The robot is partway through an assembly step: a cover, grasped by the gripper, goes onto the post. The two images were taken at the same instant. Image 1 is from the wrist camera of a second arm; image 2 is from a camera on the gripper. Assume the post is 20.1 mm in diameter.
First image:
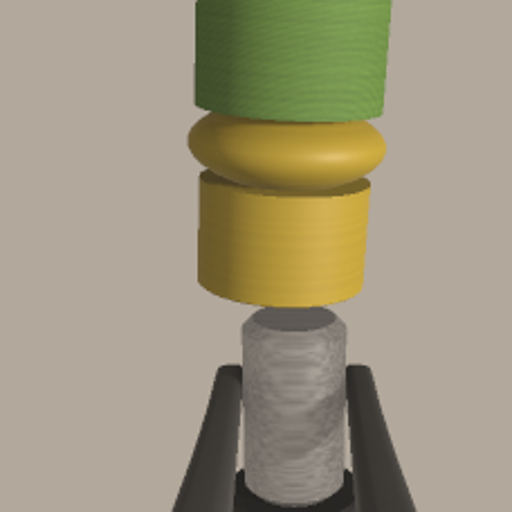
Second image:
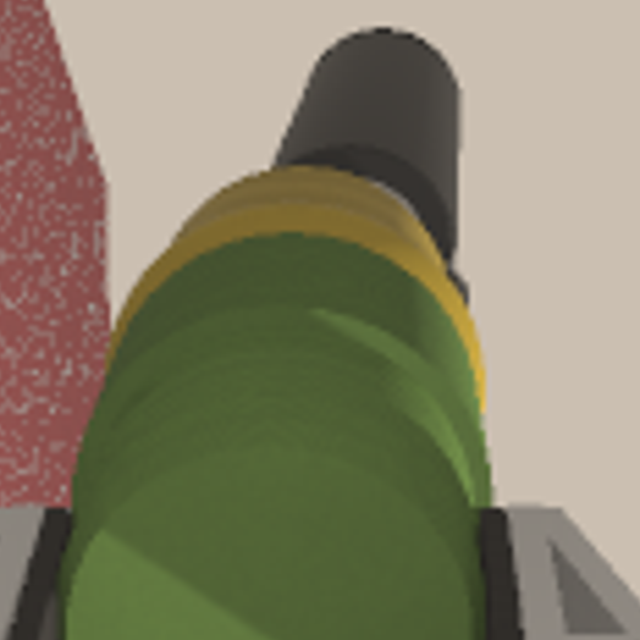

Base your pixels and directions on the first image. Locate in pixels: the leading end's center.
x=280, y=280
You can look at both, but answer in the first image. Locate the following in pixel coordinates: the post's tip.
x=294, y=316
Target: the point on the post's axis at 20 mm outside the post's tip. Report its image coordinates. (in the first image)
x=294, y=214
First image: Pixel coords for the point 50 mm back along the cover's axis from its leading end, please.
x=293, y=10
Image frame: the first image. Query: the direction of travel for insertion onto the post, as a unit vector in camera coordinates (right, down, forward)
[0.00, 0.95, 0.30]
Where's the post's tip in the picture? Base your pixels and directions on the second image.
x=331, y=332
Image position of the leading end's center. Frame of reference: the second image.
x=302, y=309
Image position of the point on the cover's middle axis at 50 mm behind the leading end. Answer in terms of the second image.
x=285, y=479
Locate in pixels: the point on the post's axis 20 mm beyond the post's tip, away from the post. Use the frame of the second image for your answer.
x=318, y=390
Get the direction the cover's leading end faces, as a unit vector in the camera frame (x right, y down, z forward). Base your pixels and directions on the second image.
[0.00, -0.25, 0.97]
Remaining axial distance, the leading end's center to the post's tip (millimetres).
6 mm
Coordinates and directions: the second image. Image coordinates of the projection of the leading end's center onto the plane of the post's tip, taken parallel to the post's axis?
x=307, y=294
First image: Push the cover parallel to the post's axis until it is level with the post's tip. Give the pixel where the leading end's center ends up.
x=280, y=309
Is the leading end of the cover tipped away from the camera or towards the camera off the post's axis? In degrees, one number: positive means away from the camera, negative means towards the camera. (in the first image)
0
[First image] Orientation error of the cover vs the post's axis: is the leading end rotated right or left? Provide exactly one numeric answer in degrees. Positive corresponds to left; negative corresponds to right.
3
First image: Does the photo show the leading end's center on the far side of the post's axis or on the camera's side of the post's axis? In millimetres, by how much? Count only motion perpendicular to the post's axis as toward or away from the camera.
far side, 4 mm
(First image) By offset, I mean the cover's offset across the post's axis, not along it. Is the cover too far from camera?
Yes
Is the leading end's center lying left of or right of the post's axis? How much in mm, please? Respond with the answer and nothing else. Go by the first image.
left, 3 mm
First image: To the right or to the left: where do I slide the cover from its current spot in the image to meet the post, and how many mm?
To the right, 3 mm
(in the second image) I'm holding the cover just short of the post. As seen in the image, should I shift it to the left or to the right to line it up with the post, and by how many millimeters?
To the right, 4 mm
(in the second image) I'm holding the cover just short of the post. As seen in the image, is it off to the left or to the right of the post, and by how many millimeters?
To the left, 4 mm
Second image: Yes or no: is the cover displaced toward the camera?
Yes
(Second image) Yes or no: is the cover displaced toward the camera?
Yes
